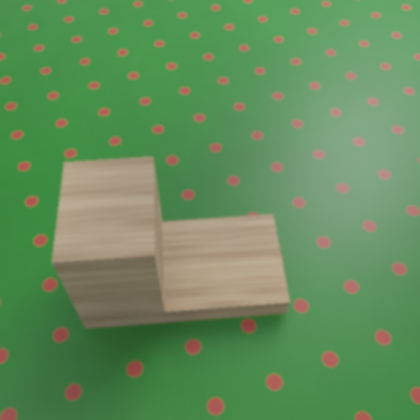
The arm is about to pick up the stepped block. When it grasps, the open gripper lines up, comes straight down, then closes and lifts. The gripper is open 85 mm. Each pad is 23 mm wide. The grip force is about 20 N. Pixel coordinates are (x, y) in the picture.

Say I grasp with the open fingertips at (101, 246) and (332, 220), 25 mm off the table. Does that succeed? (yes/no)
no
